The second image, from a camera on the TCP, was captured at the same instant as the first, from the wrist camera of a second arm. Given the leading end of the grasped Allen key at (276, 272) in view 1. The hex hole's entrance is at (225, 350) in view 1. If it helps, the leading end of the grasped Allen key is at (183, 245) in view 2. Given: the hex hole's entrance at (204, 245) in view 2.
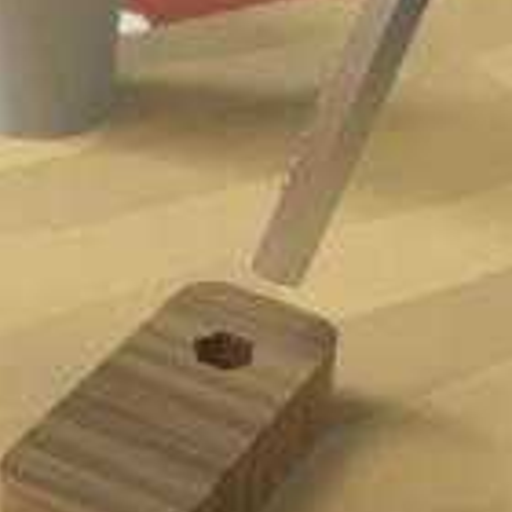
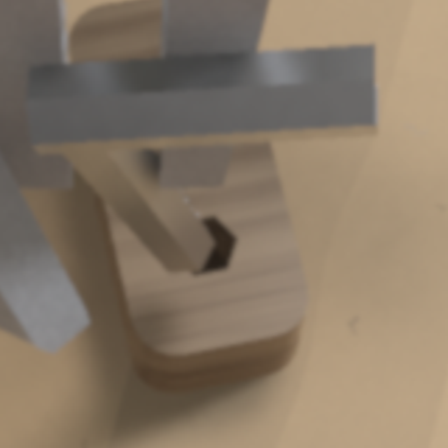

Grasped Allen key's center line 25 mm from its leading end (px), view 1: (371, 56)
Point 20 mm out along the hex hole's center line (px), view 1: (238, 187)
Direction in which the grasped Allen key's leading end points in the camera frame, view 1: [-0.34, 0.82, 0.46]
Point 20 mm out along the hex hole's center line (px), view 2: (213, 158)
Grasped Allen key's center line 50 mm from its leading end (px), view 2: (103, 139)
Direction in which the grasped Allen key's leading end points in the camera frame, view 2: [0.13, -0.01, 0.99]
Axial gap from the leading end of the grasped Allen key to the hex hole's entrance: 9 mm
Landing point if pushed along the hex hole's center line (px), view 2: (181, 281)
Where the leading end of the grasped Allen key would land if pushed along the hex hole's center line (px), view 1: (268, 344)

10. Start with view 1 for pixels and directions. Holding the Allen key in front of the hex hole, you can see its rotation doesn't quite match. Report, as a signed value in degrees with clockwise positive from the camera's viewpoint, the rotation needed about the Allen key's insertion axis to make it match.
-12 degrees

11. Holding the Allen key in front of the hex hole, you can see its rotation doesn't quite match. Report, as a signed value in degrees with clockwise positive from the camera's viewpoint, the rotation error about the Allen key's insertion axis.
+12 degrees

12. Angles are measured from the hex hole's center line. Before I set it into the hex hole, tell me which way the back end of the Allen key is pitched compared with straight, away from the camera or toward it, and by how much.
Away from the camera by 7°

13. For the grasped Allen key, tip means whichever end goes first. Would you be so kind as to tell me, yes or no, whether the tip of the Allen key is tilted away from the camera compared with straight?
No

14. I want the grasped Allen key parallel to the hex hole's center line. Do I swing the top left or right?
Left

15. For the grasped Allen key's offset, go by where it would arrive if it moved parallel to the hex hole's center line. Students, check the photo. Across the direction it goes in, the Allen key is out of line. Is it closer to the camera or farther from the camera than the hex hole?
Farther

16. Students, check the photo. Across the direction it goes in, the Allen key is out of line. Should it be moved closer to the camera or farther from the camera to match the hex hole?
Closer

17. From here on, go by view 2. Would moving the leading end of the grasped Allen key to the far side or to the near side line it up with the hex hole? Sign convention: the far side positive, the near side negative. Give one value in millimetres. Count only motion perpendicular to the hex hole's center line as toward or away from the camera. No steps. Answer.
4
